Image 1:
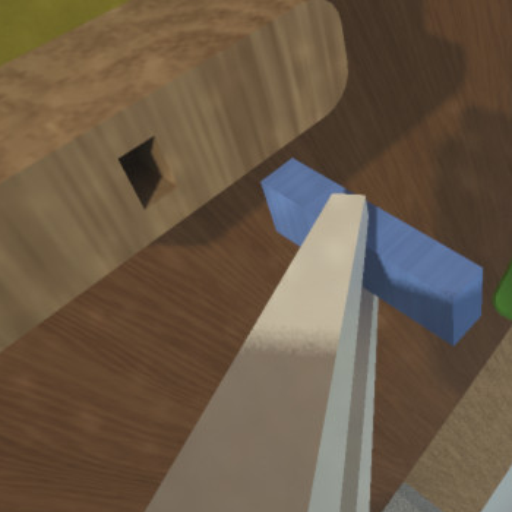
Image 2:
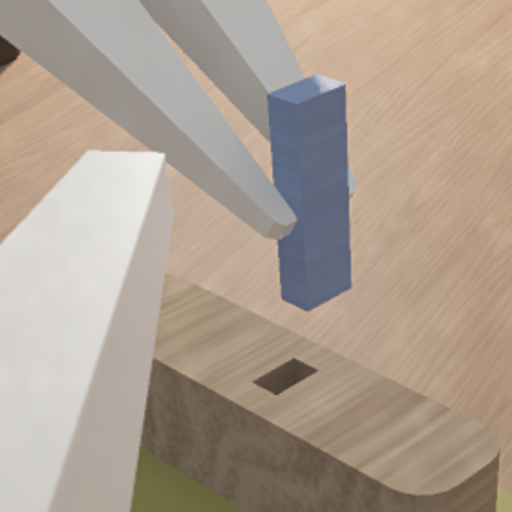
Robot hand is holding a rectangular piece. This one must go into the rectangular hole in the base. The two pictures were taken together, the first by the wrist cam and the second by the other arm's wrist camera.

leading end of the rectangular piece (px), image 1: [284, 195]
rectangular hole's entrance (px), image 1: [149, 173]
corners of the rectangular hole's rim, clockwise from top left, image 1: [117, 158], [154, 135], [178, 187], [144, 210]
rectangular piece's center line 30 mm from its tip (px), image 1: [426, 282]
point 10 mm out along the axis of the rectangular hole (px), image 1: [186, 198]
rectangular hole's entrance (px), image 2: [285, 376]
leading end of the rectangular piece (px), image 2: [316, 293]
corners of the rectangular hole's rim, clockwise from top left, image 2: [251, 382], [293, 357], [319, 370], [276, 395]
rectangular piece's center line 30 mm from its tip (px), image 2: [308, 133]
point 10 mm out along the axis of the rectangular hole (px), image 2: [282, 332]
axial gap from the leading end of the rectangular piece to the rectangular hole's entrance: 22.2 mm
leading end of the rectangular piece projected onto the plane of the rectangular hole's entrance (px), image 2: [321, 395]
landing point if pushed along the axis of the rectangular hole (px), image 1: [198, 142]
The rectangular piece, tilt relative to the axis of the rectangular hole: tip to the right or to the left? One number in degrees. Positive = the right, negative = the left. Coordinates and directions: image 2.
0.0
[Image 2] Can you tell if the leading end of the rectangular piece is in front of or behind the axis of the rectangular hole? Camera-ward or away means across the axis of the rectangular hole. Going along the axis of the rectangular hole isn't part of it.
in front
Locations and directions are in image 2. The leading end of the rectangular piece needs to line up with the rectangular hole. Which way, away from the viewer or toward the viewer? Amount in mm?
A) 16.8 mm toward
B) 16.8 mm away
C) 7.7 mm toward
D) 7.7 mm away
D
